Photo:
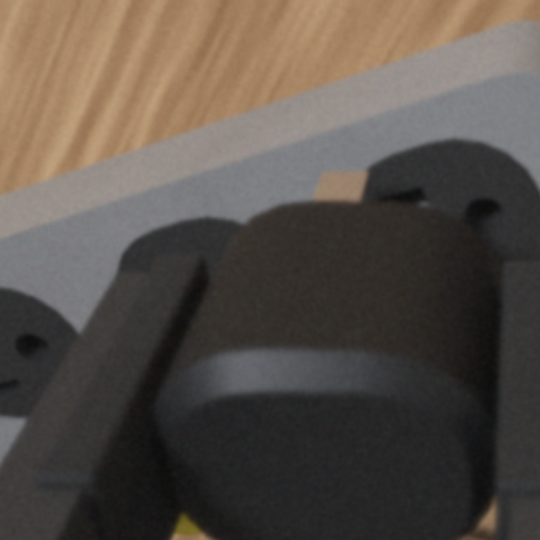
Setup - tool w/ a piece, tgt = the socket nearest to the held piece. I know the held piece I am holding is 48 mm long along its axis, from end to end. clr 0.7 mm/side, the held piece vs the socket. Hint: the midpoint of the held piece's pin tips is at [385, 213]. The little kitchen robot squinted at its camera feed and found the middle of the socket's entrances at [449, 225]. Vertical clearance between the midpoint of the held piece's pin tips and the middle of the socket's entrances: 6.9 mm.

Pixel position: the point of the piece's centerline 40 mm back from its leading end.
[336, 425]
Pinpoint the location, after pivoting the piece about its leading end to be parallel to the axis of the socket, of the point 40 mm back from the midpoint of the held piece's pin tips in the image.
[314, 412]
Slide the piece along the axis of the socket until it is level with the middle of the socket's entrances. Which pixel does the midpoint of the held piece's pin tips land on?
[394, 189]
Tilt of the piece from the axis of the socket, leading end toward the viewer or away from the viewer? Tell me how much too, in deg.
toward, 2°
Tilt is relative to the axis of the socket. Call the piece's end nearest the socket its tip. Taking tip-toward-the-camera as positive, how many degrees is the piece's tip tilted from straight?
2 degrees
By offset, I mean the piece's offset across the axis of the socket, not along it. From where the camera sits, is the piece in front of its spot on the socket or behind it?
in front
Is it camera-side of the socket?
Yes.
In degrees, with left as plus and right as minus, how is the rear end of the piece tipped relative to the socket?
-4°
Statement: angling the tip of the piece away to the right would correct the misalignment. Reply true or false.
true
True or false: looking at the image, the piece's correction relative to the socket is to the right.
True
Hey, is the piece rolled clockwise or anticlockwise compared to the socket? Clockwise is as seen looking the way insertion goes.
clockwise
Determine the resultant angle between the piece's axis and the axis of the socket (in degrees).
4°
